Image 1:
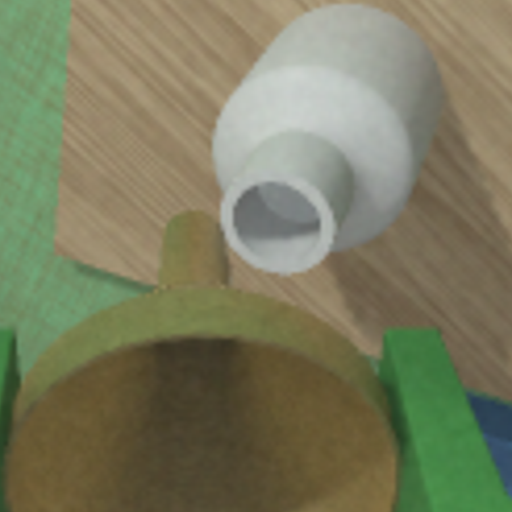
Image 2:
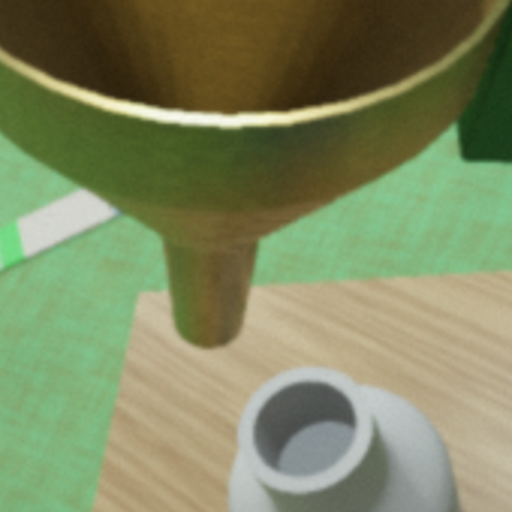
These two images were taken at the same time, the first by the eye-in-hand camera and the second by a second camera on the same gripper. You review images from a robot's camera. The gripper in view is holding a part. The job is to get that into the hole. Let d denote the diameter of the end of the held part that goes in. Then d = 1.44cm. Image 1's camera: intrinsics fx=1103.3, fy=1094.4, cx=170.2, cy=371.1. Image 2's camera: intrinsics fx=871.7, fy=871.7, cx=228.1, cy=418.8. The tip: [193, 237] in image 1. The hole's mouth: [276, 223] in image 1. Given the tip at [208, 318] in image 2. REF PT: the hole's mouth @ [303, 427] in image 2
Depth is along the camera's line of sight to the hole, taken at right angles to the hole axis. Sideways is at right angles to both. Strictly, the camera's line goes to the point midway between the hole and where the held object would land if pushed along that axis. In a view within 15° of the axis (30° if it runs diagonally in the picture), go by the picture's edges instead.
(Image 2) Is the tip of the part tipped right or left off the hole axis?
left

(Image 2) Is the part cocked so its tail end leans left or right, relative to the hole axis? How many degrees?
18° right

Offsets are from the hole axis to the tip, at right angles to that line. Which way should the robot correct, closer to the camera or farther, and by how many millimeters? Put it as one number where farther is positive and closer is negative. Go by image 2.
-12.4 mm

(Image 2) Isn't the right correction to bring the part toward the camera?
Yes
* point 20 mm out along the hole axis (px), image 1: [248, 273]
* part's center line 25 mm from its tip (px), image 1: [196, 312]
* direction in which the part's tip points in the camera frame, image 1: [0.00, -0.62, 0.79]
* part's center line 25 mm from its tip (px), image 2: [211, 216]
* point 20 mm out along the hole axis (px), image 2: [274, 374]
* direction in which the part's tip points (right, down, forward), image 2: [-0.04, 0.45, 0.89]
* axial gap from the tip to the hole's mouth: 25.1 mm
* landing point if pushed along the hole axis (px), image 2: [252, 389]
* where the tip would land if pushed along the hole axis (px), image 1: [233, 176]

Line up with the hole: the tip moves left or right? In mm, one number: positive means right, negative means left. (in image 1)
12.5

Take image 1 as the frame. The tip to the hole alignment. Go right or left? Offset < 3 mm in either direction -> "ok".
right
